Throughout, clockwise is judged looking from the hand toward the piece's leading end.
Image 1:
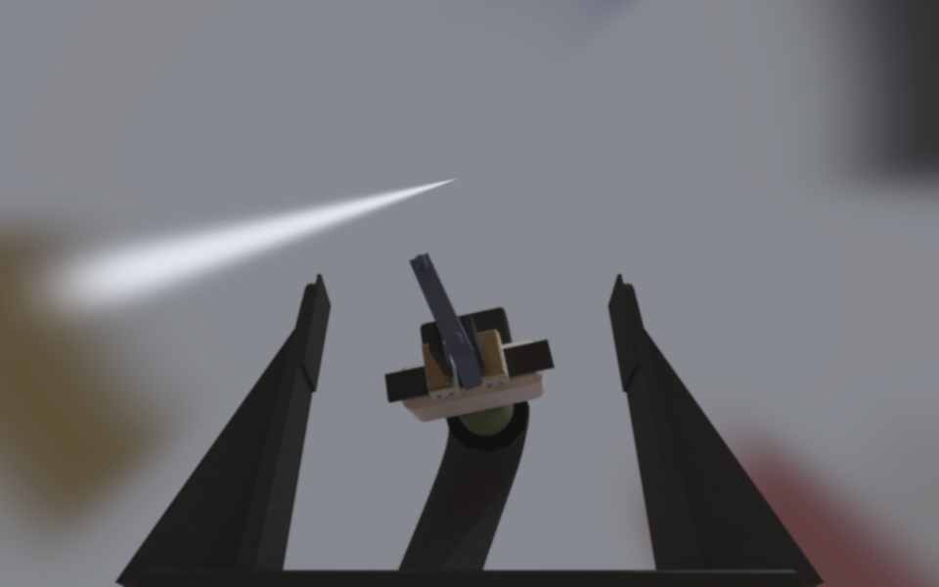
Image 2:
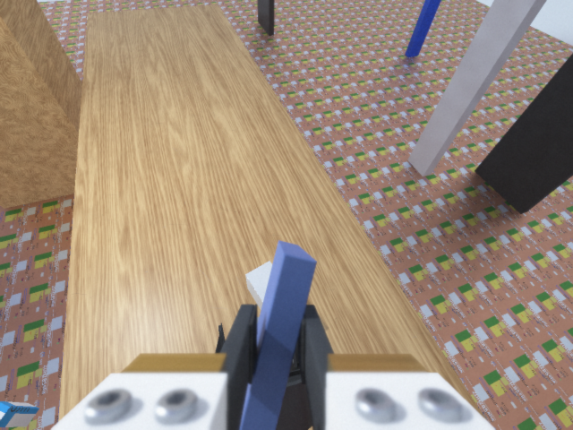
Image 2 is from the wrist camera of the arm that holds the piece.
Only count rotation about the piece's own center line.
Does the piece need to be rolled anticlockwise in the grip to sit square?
Yes
